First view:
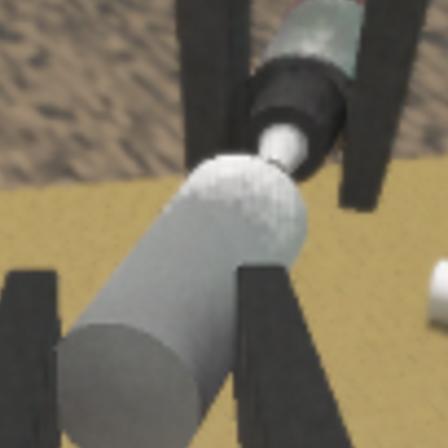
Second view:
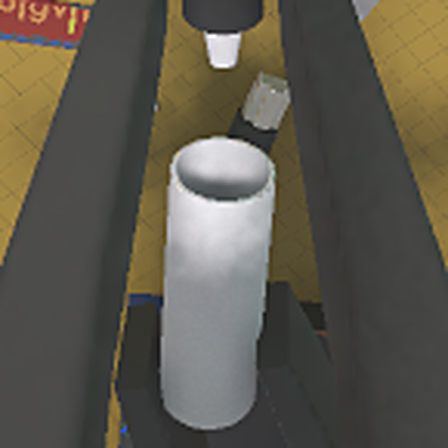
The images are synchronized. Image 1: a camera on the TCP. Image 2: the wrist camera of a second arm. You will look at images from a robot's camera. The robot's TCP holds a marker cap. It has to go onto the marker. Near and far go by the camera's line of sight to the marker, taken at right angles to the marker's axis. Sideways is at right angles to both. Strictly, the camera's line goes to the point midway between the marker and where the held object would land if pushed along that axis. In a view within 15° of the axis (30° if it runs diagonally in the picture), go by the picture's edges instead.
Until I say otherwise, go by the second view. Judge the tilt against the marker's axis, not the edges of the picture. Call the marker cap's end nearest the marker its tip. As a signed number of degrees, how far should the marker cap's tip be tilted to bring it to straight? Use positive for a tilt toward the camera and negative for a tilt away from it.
+3°
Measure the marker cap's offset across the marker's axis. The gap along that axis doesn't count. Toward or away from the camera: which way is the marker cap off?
Toward the camera
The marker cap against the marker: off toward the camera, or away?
toward the camera
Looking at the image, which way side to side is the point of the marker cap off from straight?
Right
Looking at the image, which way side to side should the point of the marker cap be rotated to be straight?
Left
